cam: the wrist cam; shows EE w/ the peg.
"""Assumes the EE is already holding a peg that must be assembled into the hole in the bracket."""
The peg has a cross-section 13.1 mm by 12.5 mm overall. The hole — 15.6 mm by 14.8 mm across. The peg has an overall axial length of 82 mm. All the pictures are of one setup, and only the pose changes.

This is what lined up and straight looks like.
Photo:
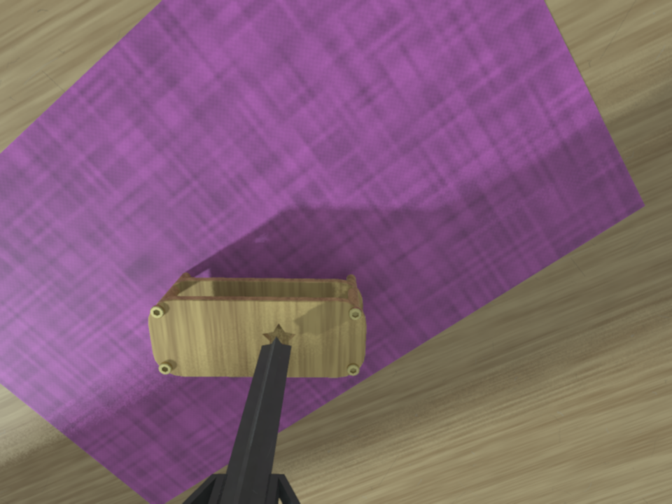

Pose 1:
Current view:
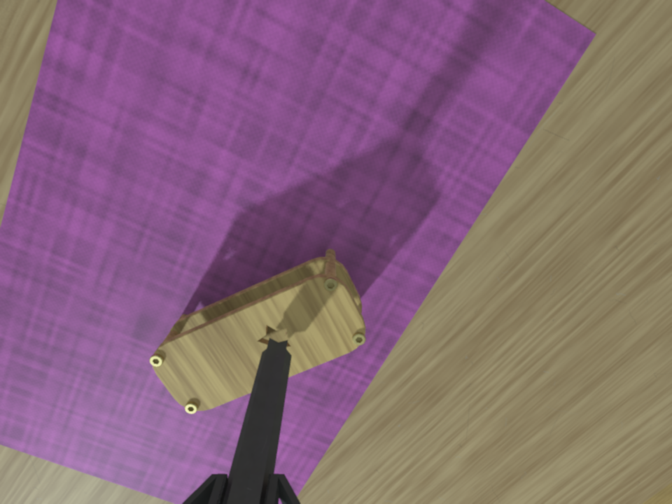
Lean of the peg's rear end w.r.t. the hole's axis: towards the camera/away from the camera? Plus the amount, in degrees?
0 degrees

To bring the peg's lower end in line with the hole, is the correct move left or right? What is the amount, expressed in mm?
left, 2.1 mm

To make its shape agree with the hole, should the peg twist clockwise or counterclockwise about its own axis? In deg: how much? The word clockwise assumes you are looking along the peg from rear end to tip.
clockwise, 2 degrees

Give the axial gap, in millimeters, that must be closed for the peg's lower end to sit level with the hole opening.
5.5 mm

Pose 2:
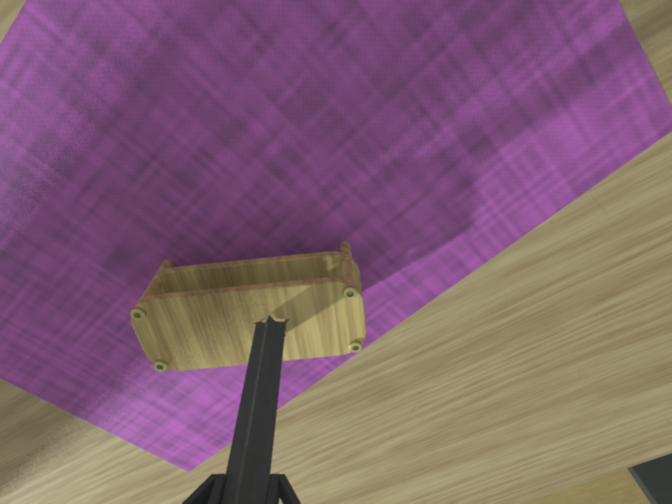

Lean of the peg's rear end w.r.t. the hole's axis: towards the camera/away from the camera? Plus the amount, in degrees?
0 degrees

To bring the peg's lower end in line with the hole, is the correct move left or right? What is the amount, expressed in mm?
right, 0.2 mm

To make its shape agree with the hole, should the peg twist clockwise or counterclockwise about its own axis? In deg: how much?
0 degrees

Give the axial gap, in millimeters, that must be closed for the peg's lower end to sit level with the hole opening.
0.6 mm

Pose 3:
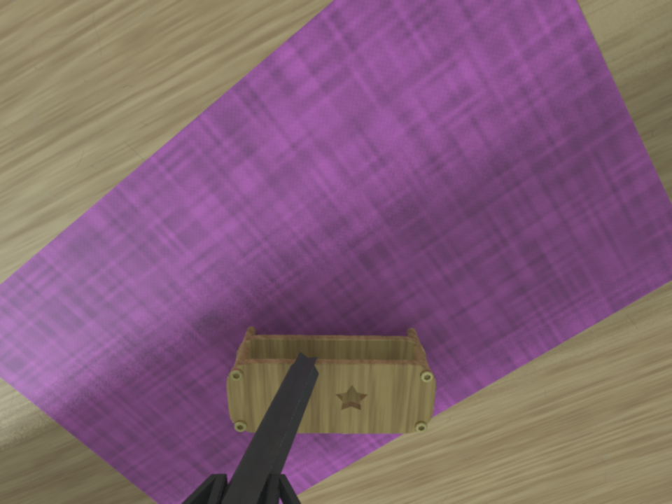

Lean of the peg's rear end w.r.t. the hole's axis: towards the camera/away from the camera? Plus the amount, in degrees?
towards, 6 degrees

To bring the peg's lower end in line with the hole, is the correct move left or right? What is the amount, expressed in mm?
right, 20.7 mm

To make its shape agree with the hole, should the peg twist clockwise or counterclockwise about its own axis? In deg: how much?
clockwise, 24 degrees

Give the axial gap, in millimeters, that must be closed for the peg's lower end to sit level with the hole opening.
5.1 mm

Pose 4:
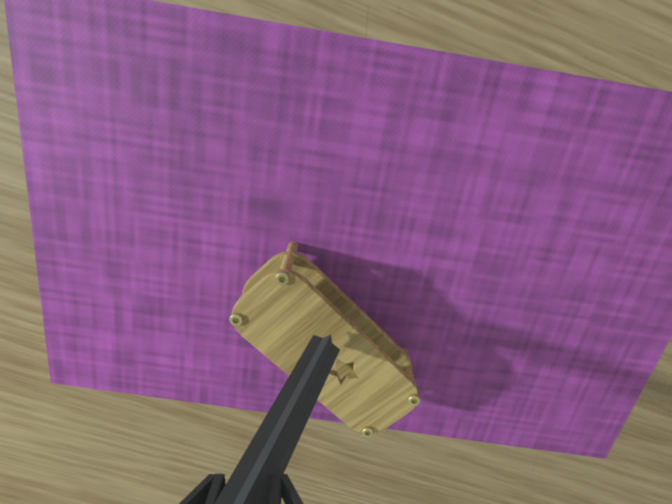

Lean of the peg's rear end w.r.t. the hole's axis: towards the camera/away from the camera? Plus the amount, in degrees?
away, 2 degrees

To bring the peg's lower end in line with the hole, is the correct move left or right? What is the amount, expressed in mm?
right, 8.8 mm

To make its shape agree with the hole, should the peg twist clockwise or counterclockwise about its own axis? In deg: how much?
clockwise, 23 degrees

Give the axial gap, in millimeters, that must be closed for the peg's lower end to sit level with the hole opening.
9.3 mm

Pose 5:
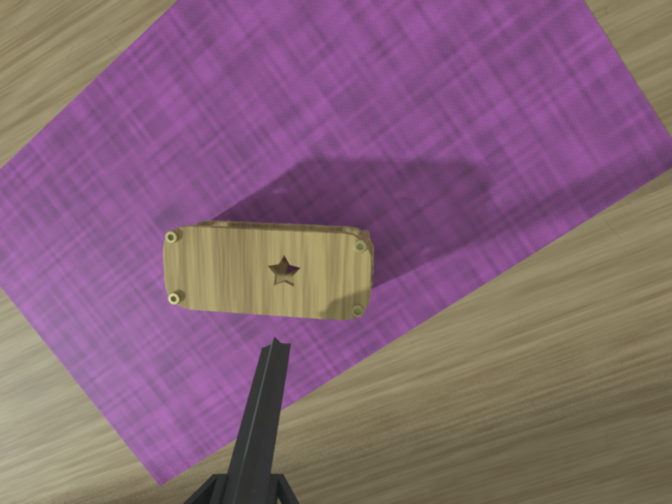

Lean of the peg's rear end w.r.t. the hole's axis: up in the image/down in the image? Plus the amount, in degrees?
down, 10 degrees

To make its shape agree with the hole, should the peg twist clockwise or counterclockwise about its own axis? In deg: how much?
clockwise, 10 degrees

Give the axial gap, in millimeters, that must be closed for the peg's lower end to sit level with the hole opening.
13.3 mm

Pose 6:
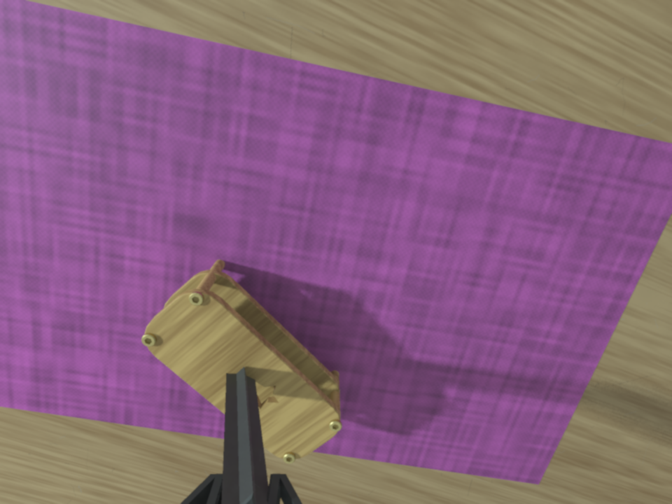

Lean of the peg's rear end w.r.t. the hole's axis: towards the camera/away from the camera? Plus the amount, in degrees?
towards, 16 degrees

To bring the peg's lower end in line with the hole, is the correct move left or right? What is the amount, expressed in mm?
right, 12.0 mm

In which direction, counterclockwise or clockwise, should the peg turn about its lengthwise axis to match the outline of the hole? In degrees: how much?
clockwise, 28 degrees

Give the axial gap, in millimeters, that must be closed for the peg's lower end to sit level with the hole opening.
1.8 mm

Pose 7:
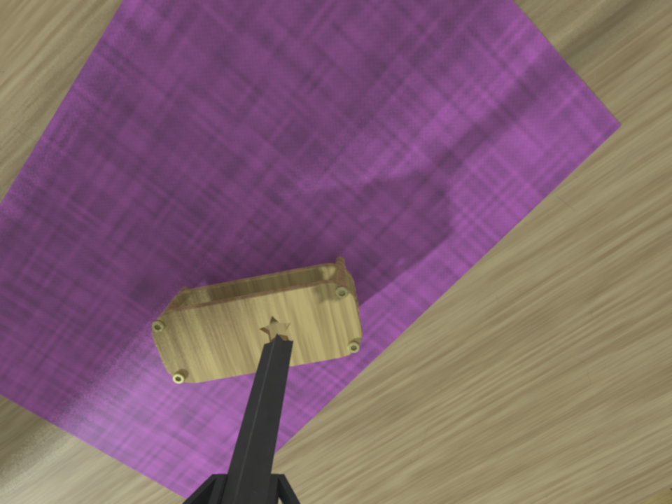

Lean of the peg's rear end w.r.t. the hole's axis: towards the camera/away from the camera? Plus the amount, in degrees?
away, 1 degree

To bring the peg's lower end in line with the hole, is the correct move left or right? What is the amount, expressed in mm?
left, 3.1 mm

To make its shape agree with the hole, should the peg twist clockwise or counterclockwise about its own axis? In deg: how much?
counterclockwise, 4 degrees

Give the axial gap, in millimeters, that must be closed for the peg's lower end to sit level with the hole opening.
15.4 mm
